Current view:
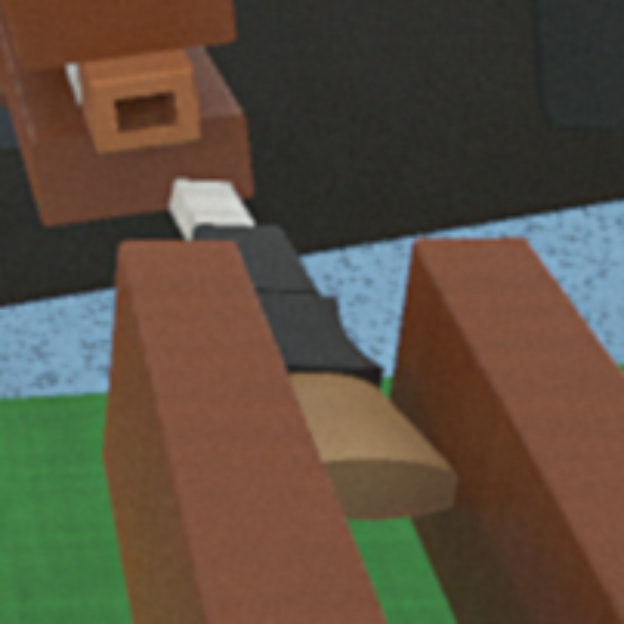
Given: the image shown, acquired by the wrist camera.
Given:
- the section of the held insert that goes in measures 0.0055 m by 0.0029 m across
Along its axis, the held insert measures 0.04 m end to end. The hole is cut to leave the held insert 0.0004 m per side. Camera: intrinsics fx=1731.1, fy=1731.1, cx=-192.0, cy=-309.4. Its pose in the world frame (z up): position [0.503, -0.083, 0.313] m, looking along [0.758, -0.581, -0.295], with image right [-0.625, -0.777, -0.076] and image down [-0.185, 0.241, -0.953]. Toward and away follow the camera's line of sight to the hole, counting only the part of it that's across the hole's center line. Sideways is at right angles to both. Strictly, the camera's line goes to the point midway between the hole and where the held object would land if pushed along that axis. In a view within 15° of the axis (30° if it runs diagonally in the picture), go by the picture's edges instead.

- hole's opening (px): (146, 112)
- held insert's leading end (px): (198, 194)
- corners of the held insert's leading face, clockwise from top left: (174, 180), (228, 182), (222, 208), (169, 206)
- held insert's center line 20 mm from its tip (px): (273, 324)
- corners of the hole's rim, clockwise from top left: (114, 100), (175, 91), (179, 125), (118, 133)
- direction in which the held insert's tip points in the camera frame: [-0.11, -0.28, 0.95]
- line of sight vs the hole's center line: 26°
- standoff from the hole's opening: 8.6 mm
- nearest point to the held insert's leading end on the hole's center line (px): (163, 149)
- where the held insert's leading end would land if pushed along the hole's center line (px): (180, 156)
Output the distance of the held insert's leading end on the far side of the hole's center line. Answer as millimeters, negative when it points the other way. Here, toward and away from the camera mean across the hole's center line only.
5.8
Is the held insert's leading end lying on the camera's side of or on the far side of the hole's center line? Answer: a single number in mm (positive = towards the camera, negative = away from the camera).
-5.8
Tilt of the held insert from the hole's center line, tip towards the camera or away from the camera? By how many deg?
9° towards
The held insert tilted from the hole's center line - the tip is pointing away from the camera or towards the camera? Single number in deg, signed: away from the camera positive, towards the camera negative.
-9
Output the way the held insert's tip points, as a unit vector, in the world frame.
[0.84, -0.54, -0.01]
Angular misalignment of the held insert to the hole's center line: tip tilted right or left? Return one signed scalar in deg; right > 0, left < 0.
-3
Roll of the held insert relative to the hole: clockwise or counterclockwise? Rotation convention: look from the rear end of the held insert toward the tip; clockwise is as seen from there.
clockwise
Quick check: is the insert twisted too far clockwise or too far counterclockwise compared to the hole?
clockwise
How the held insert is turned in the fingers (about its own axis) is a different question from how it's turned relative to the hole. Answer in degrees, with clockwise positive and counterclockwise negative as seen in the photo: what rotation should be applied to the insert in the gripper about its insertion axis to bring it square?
-7°
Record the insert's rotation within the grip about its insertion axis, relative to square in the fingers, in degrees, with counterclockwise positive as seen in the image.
-7°
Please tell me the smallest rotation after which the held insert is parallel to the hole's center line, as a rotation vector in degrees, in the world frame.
[4, 6, -6]
